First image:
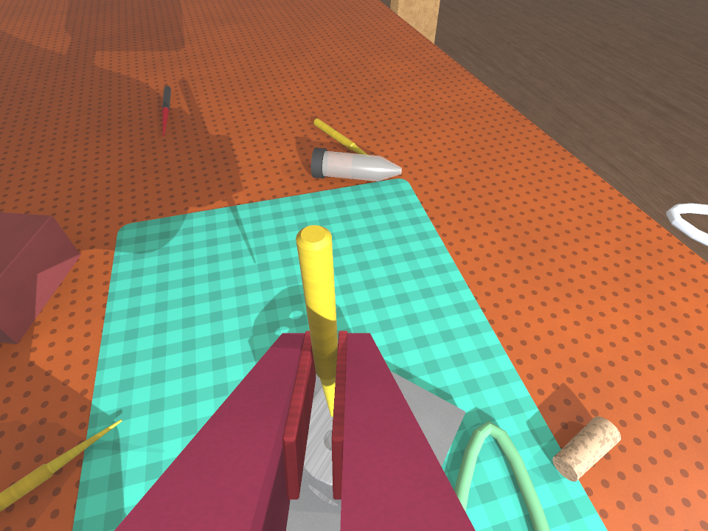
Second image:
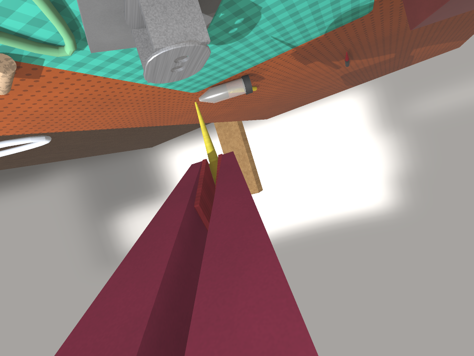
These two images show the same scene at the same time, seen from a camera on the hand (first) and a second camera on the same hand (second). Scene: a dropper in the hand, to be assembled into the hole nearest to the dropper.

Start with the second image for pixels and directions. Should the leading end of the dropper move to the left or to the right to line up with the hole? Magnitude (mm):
0 mm
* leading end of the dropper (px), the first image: [332, 415]
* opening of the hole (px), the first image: [334, 439]
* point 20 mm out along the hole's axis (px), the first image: [332, 419]
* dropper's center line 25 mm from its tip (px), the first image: [328, 381]
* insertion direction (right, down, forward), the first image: [0.00, 0.66, 0.75]
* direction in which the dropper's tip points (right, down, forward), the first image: [0.00, 0.66, 0.75]
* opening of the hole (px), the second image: [181, 59]
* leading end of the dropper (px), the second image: [195, 102]
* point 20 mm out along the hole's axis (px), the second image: [193, 97]
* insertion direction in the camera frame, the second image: [-0.30, -0.95, -0.06]
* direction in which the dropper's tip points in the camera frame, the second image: [-0.30, -0.95, -0.06]
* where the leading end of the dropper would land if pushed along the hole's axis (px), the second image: [182, 59]
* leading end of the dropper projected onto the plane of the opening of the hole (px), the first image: [334, 438]
